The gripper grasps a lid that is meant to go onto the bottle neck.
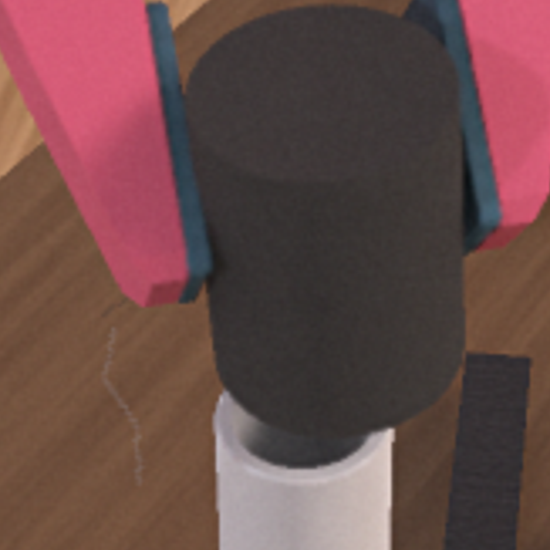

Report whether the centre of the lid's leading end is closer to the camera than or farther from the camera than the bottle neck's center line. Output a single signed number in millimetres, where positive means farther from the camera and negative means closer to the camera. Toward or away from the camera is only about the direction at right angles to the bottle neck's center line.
0.3
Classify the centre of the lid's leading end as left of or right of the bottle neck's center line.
Right
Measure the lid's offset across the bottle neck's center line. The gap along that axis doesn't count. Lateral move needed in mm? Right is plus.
-2.4 mm
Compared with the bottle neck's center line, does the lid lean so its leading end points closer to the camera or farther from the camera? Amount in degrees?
Farther, 1°
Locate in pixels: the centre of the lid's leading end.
(340, 345)
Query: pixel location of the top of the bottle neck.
(304, 413)
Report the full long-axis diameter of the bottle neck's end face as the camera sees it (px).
177 px
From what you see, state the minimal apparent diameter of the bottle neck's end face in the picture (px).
131 px
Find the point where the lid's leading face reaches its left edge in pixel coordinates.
(214, 352)
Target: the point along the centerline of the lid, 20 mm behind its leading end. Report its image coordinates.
(324, 116)
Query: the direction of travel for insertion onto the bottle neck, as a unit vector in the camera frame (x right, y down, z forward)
[-0.05, 0.79, 0.61]
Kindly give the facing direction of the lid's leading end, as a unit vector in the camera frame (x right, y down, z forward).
[0.00, 0.78, 0.62]
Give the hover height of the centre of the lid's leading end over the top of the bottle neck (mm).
6.1 mm
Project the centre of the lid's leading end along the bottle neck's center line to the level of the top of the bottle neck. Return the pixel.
(339, 409)
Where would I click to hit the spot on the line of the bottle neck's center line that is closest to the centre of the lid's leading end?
(303, 349)
